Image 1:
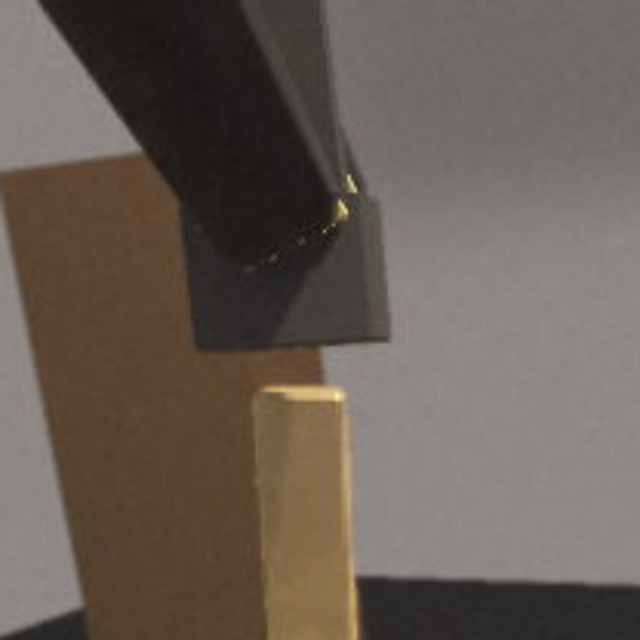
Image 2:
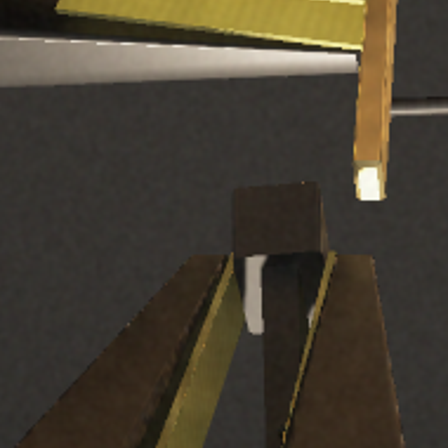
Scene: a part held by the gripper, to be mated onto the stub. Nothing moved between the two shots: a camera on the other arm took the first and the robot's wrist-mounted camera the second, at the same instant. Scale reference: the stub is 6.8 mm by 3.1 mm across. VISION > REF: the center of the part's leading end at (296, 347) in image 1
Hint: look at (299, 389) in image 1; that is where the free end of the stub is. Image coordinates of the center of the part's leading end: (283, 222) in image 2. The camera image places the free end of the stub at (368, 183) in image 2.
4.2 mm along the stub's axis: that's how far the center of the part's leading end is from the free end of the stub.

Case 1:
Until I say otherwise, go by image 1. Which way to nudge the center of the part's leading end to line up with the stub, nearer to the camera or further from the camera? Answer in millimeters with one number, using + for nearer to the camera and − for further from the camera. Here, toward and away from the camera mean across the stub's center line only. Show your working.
Image 1: leading end at (296, 347), stub at (299, 389)
Image 2: leading end at (283, 222), stub at (368, 183)
Let g be the gap along the axis, d the offset away from image 1's camera, and s the offset to the right in image 1
s ≈ 0.0 mm
In image 1 it looks 2.9 mm out along the axis: 0.99 g + 0.13 d = 2.9
In image 2 it looks -8.9 mm across the axis (right is positive): 0.96 d + 0.28 s = -8.9
Solving: g = 4.1 mm, d = -9.3 mm
So: -9.3
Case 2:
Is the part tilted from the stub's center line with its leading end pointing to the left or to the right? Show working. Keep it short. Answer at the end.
Leading end at (296, 347)
20 mm back along its center line: (266, 48)
If it were straight, that would be at (280, 44)
The difference has a component of 14.3 px to the left
At about 15.04 px/mm, that's 14.3 / 15.04 = 1.0 mm
Its tail end leans asin(1.0 / 20) = 3° that way, so its leading end points to the right
So: right
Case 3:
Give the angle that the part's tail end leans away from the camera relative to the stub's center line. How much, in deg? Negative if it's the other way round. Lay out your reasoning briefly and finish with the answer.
If it were straight, the part would be seen about 84° from end-on
It's seen about 91° from end-on
Its tail end leans 91 - 84 = 7° further from the camera, so its leading end points nearer to the camera
So: 7
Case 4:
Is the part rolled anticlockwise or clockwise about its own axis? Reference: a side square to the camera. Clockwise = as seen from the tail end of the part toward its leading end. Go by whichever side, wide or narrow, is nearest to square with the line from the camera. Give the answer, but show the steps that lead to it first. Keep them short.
Across its leading end, its midline runs from (207, 353) to (386, 341)
Square to the camera, that would run from (205, 353) to (386, 341)
So it's rolled about 9° clockwise
So: clockwise
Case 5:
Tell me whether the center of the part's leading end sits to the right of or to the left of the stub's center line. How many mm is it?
0.0 mm
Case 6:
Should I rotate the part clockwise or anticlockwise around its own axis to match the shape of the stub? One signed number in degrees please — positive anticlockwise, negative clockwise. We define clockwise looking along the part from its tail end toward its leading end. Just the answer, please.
0
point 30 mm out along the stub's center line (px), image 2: (351, 427)
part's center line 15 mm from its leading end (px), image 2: (285, 333)
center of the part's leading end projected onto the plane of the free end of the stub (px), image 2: (286, 192)
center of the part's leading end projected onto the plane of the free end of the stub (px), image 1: (299, 407)
